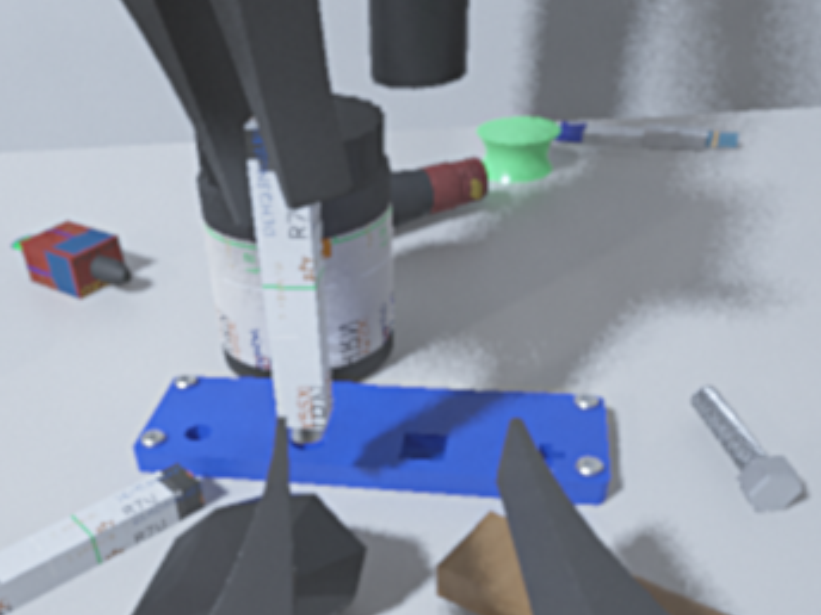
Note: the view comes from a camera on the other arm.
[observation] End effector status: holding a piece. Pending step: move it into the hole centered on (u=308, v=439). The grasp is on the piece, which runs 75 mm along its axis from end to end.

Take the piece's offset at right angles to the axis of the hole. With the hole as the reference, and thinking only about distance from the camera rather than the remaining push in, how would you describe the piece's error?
Closer to the camera than the target

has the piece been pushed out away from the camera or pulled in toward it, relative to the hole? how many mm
pulled in toward the camera, 26.5 mm
